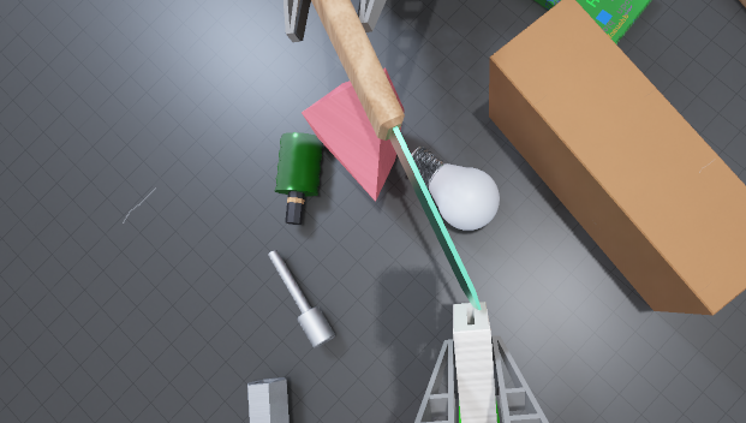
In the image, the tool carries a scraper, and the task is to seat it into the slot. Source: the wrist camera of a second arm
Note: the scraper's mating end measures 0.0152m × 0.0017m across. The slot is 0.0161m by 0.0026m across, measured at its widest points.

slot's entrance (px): [470, 315]
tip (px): [477, 308]
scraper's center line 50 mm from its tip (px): [417, 183]
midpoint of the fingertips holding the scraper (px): [328, 32]
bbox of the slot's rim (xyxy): [466, 307, 475, 325]
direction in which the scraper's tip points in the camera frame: [0.43, 0.90, 0.13]
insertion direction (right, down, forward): [0.08, 0.96, 0.25]
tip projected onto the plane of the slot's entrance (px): [477, 312]
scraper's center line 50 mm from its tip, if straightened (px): [466, 170]
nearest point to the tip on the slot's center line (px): [470, 311]
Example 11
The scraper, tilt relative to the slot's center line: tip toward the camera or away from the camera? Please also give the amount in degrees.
toward, 6°
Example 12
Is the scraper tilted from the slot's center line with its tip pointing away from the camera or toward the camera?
toward
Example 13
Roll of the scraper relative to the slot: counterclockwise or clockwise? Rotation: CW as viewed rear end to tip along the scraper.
counterclockwise
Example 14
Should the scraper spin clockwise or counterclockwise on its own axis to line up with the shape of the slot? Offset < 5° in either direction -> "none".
clockwise
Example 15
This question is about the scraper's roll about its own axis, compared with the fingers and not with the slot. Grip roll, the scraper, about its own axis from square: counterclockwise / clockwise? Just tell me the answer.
counterclockwise
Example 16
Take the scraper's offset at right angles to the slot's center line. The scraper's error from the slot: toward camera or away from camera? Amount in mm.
Away from camera, 2.8 mm.
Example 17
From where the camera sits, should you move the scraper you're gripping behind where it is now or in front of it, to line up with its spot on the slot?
In front
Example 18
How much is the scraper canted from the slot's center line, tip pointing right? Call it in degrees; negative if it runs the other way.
+21
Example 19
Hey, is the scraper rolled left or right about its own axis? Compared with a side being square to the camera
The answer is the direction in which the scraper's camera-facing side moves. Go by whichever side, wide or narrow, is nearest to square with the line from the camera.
right
